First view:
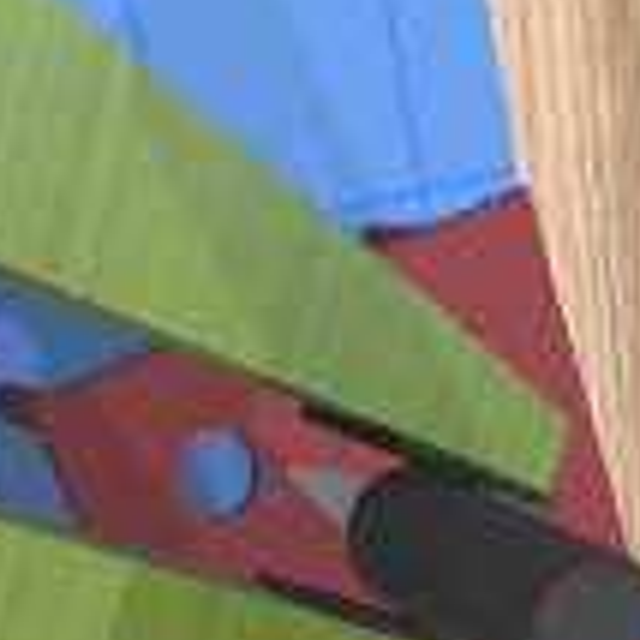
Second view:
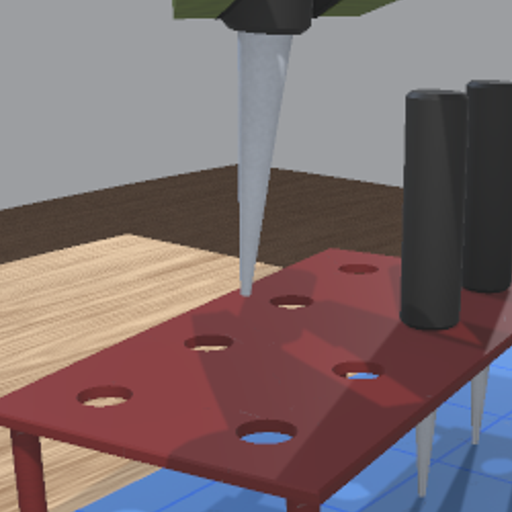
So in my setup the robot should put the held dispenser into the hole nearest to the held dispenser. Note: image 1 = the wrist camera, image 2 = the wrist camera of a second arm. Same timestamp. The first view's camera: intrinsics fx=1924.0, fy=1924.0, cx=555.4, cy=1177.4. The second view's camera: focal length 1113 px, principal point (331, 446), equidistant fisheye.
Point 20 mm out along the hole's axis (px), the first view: (279, 496)
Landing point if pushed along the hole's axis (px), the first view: (225, 448)
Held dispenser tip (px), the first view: (294, 470)
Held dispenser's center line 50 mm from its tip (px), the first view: (449, 557)
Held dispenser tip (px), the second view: (245, 294)
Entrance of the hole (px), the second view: (266, 431)
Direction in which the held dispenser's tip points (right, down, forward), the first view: [-0.37, -0.45, 0.81]
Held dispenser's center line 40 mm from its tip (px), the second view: (266, 19)
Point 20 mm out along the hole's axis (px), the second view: (265, 306)
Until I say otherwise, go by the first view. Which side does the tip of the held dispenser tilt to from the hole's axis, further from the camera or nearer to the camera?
Further
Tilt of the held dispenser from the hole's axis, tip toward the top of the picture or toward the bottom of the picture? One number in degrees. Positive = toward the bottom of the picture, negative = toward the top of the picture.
-3.2
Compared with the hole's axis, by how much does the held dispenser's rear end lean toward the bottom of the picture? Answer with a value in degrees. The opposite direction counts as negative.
3.2
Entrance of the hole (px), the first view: (218, 474)
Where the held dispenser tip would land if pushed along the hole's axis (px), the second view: (248, 433)
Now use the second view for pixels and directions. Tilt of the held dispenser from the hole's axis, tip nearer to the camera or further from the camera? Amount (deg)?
Further, 3.7°
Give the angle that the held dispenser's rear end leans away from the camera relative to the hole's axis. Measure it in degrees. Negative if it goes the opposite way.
-3.7
